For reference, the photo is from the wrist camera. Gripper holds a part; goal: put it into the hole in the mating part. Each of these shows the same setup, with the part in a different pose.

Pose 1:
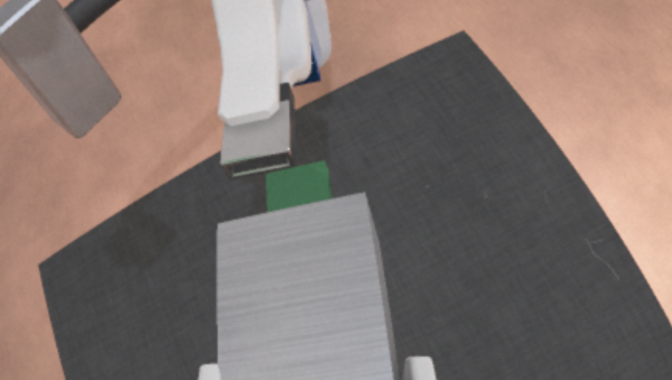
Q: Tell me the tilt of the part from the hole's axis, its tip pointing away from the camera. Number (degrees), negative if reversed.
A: -1
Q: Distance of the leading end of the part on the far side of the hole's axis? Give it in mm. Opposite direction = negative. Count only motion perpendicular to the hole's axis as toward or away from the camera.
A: -7.3
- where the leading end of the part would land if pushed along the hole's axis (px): [296, 144]

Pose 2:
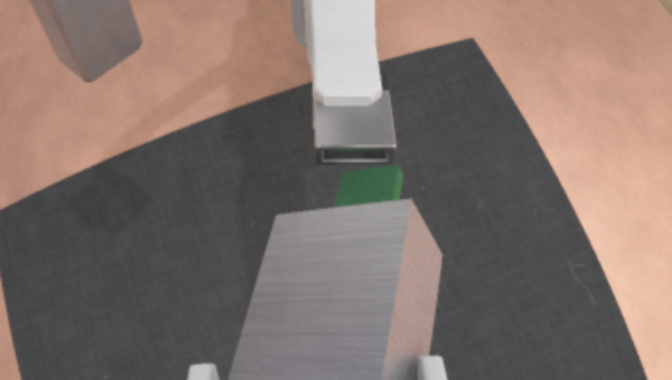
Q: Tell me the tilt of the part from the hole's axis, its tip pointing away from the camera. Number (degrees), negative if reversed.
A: 2
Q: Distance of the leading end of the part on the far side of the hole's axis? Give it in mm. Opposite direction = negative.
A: 2.6
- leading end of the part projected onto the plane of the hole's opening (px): [371, 162]

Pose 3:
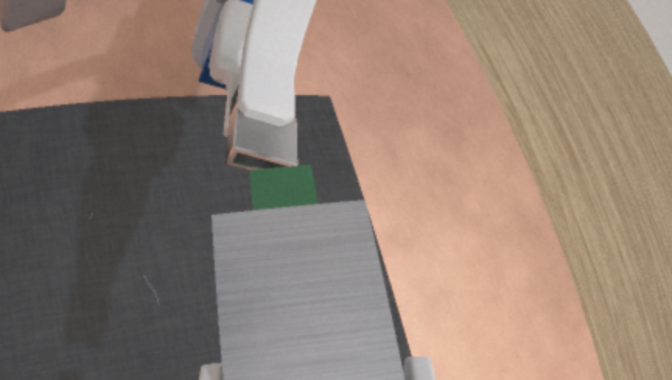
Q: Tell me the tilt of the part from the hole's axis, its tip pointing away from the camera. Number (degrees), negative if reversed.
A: -3
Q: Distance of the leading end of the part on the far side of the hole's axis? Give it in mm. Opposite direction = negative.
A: -11.9
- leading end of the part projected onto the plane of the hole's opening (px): [280, 130]

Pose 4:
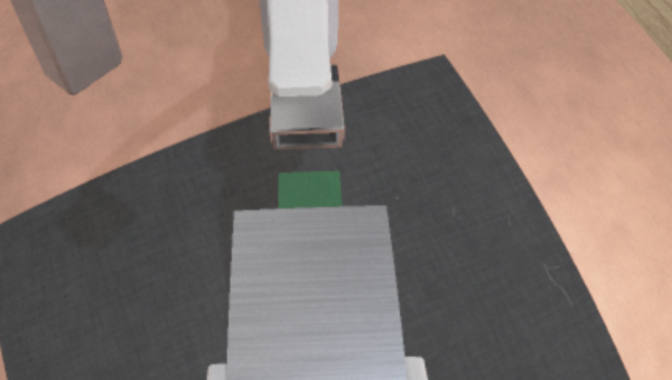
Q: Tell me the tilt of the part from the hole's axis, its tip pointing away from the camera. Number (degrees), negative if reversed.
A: 0
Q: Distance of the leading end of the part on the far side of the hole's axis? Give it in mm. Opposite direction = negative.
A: 0.0
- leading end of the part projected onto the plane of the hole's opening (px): [307, 139]

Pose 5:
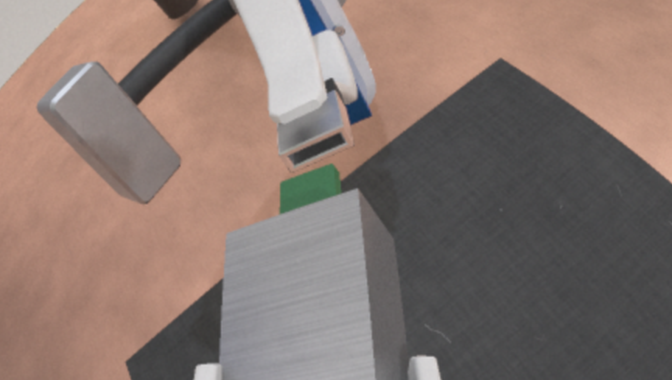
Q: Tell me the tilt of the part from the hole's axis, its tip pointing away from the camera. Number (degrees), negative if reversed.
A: -11
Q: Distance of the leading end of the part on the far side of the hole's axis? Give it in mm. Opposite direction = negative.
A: -0.3
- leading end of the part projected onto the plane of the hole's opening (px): [306, 150]
